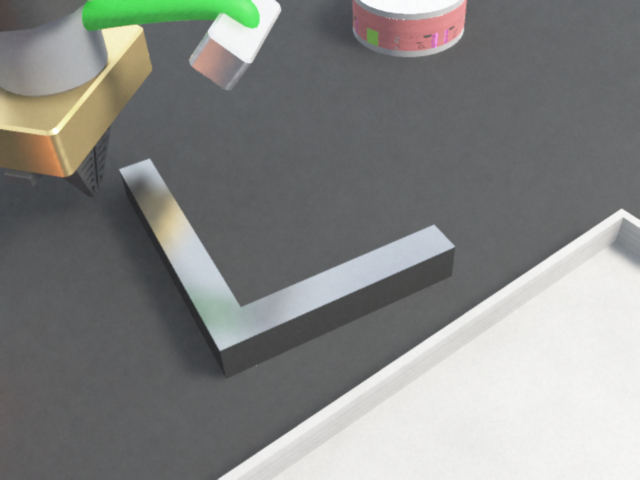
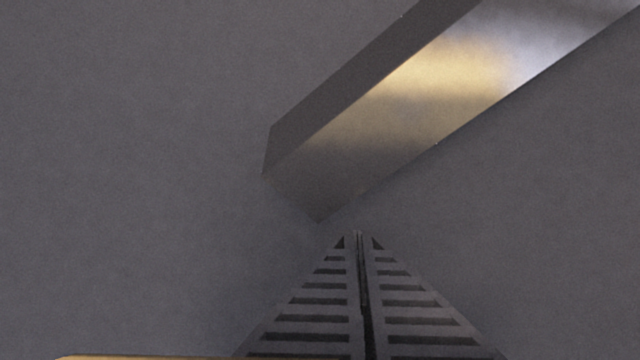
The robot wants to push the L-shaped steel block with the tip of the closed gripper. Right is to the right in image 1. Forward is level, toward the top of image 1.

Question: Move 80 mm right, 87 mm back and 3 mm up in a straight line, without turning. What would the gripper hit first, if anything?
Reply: The L-shaped steel block
